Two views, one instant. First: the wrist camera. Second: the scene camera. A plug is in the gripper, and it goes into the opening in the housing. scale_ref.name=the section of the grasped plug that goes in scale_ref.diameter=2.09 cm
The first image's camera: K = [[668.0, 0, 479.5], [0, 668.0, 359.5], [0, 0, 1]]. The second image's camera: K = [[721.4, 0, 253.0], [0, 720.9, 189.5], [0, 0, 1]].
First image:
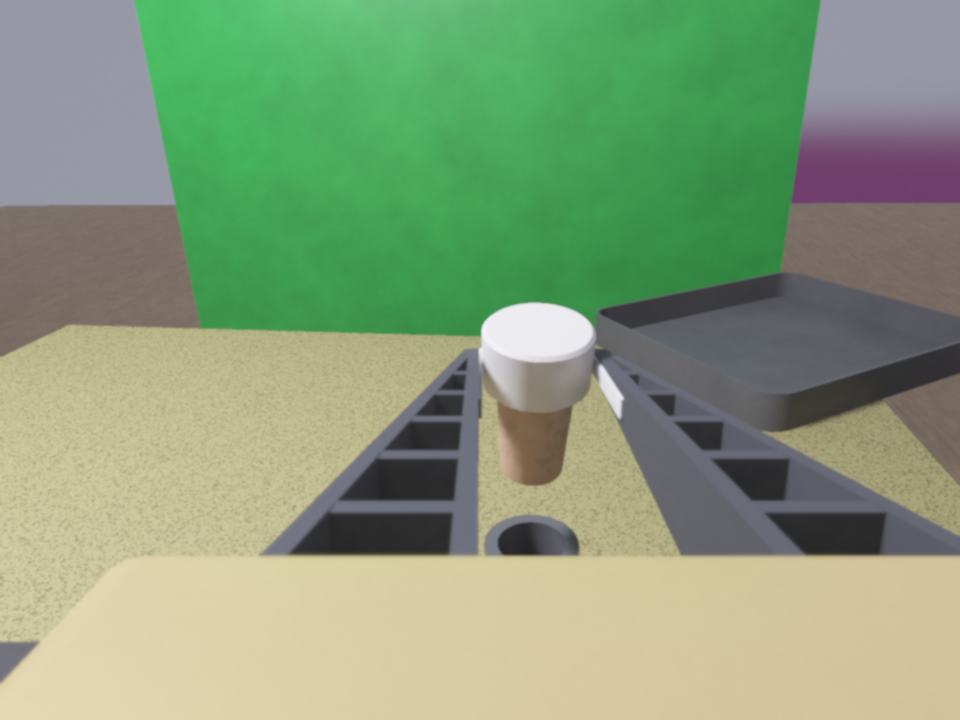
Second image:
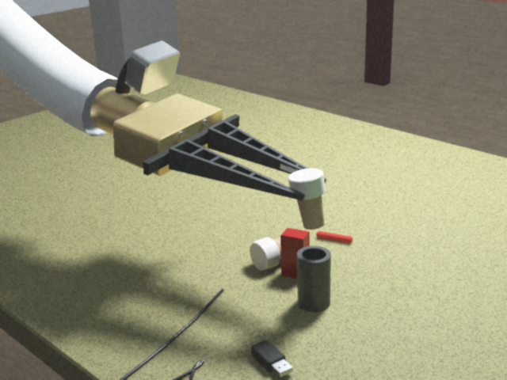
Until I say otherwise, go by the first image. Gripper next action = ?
Swing the plug's back end 2 degrees to the left and 10 degrees away from the viewer, pivoting on its tip. Then push it straight in.
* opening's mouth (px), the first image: [531, 542]
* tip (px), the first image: [531, 464]
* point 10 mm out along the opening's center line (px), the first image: [531, 516]
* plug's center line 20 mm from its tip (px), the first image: [534, 409]
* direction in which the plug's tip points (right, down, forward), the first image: [0.00, 0.84, 0.54]
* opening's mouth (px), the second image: [314, 254]
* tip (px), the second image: [314, 225]
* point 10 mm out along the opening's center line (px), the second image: [314, 243]
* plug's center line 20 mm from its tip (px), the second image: [310, 203]
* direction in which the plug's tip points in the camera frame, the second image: [0.19, 0.92, 0.34]
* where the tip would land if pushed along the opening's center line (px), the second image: [314, 254]
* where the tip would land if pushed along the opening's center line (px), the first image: [531, 542]
